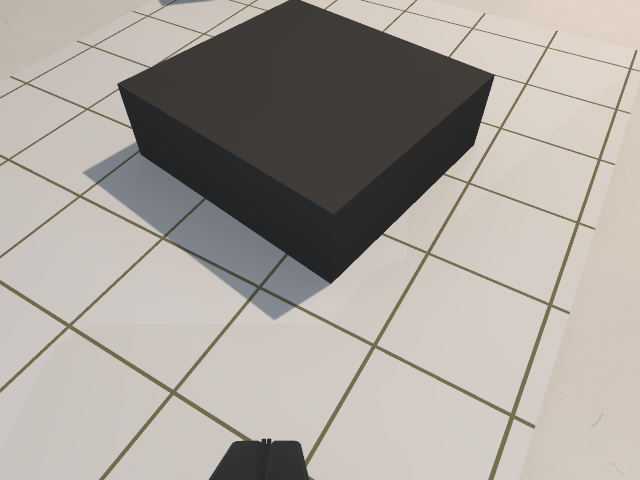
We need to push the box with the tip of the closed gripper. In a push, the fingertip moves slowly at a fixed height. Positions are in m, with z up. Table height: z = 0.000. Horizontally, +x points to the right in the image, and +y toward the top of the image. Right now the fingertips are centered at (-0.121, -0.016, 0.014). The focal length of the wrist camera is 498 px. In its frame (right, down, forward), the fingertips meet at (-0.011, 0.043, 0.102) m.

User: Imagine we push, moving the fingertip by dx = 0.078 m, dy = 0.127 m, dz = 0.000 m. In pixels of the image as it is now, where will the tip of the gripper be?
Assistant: (499, 99)

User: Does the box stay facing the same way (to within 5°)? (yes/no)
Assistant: yes
